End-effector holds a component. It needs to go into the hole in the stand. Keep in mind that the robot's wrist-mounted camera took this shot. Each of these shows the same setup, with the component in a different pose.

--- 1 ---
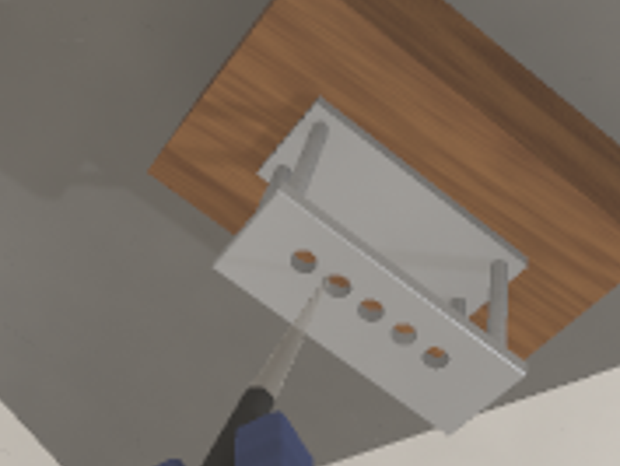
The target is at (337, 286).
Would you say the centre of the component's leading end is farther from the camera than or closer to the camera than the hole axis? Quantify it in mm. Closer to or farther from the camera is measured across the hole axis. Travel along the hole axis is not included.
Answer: 2.6 mm closer
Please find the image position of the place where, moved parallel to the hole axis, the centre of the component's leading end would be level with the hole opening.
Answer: (329, 274)
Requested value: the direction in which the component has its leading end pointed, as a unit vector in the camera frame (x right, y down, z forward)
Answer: [0.30, -0.47, 0.83]

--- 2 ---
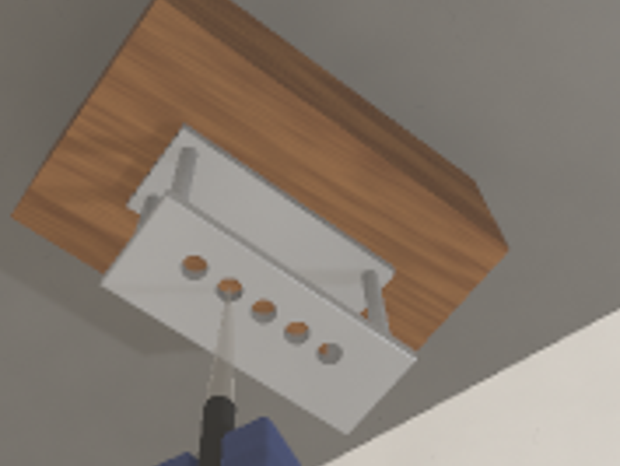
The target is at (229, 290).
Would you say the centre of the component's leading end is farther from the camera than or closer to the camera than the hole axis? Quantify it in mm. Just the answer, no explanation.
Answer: 0.0 mm
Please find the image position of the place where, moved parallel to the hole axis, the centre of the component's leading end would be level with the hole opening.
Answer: (229, 290)
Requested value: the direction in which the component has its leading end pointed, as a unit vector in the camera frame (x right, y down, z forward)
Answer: [-0.03, -0.44, 0.90]

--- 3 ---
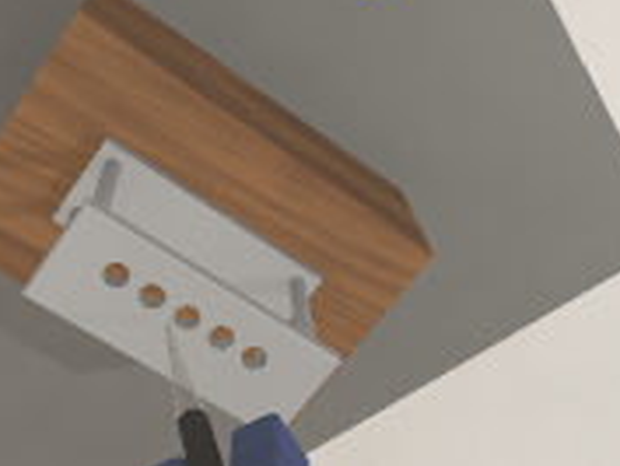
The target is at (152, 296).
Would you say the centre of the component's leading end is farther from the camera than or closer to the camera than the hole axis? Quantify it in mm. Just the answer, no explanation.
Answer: 5.9 mm farther
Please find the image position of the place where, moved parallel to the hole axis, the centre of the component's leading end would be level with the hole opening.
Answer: (167, 319)
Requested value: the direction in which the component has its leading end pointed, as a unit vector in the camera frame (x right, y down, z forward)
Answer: [-0.23, -0.32, 0.92]

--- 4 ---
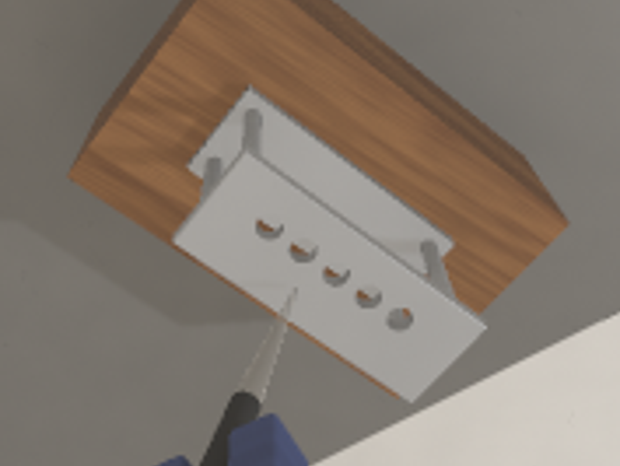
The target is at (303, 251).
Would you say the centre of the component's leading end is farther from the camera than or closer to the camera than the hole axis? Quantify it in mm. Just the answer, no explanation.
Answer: 9.2 mm farther
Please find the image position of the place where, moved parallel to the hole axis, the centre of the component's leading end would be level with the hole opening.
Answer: (296, 285)
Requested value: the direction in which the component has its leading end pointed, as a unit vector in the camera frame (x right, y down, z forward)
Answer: [0.19, -0.43, 0.88]

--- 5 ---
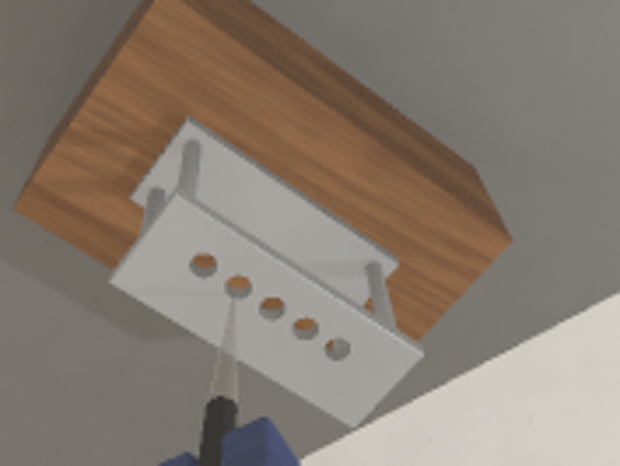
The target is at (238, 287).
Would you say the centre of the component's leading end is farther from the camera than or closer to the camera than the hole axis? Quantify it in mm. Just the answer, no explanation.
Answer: 2.1 mm farther
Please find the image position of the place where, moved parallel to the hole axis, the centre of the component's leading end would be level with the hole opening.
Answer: (234, 294)
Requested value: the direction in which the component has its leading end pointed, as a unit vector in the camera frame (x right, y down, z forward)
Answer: [-0.01, -0.42, 0.91]

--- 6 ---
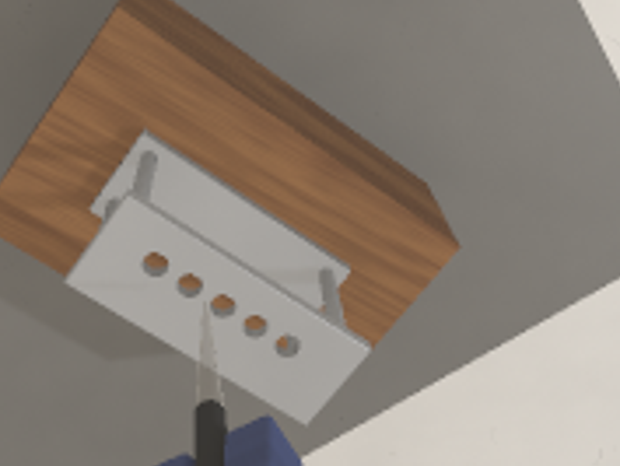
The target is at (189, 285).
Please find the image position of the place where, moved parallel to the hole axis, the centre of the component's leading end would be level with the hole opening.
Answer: (206, 285)
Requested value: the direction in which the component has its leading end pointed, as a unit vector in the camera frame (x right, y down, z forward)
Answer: [-0.10, -0.40, 0.91]

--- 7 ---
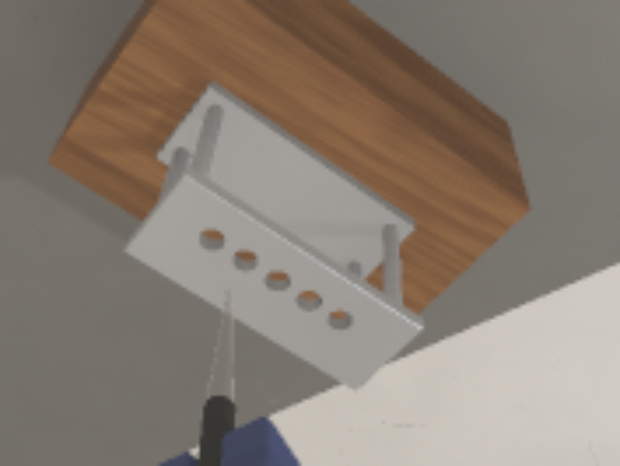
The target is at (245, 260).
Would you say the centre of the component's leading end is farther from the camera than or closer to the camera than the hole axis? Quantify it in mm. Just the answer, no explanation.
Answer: 0.7 mm closer
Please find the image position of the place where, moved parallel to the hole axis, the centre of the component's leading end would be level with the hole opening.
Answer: (235, 256)
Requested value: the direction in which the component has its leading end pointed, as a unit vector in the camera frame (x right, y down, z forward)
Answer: [-0.03, -0.44, 0.90]

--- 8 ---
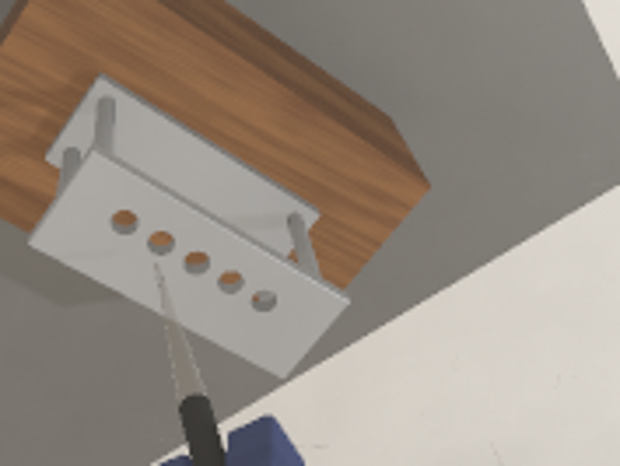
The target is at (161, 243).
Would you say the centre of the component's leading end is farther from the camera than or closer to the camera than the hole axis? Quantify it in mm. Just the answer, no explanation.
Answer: 2.0 mm farther
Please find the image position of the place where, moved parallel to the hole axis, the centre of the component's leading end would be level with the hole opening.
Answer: (156, 250)
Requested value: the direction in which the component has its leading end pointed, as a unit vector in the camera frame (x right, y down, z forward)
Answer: [-0.26, -0.55, 0.79]
